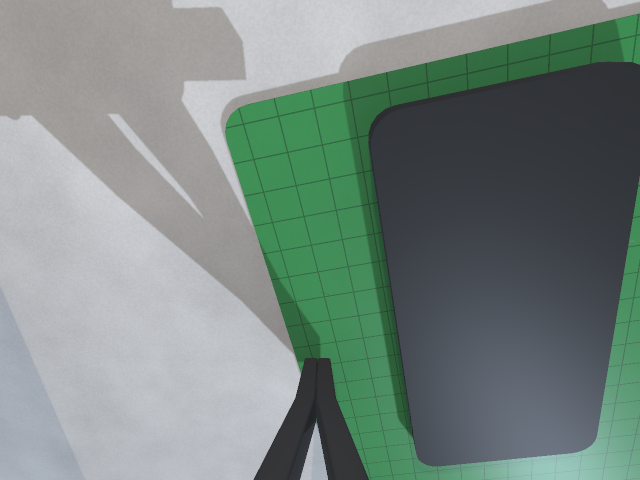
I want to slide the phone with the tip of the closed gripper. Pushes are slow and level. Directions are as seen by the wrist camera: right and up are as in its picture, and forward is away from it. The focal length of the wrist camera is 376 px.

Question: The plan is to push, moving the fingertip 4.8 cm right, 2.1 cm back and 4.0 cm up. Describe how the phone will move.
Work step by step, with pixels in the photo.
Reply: The push goes from (317, 370) to (463, 272).
In the photo, it goes mostly right.
The center of mass is at (499, 311).
The push's line passes above the center of mass.
Pushing right, above the center of mass, turns it clockwise.
Answer: It slides, and turns clockwise by about 20° (seen from above).

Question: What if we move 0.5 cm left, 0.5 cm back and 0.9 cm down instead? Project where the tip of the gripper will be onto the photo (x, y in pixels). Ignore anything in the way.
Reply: (305, 399)

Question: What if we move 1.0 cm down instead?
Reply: (317, 397)

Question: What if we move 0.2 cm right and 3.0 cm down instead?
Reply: (323, 449)
